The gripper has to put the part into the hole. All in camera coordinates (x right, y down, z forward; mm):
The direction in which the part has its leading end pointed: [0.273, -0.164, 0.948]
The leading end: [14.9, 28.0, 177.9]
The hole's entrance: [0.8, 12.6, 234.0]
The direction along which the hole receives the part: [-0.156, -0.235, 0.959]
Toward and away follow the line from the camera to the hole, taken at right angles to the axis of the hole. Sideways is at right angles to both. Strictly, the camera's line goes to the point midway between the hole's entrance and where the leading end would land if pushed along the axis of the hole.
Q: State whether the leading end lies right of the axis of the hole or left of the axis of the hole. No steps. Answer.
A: right
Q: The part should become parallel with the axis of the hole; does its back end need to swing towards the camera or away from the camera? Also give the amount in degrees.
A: away, 16°
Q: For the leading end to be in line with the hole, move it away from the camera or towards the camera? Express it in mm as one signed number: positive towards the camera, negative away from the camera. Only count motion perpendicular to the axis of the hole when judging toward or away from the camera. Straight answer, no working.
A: 3.8
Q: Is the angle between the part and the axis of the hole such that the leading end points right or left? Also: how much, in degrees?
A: right, 20°
